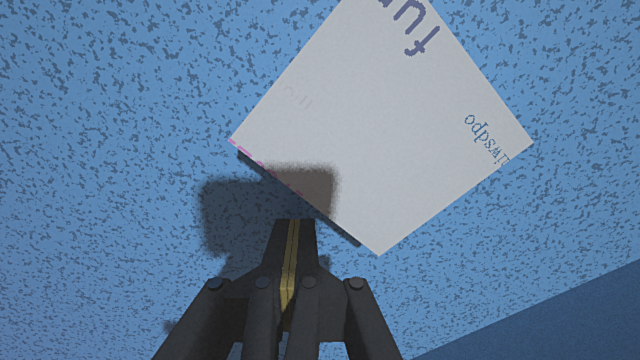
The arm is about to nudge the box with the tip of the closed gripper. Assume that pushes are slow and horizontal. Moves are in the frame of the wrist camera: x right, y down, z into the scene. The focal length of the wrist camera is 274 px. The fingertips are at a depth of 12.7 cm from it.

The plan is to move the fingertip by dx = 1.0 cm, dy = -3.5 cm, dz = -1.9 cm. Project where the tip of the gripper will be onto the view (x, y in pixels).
(316, 160)

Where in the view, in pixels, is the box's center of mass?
(375, 130)

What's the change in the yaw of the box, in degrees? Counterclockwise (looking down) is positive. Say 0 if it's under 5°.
-8

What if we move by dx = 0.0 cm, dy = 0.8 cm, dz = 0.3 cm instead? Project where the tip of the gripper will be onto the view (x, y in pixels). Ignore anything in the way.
(296, 255)
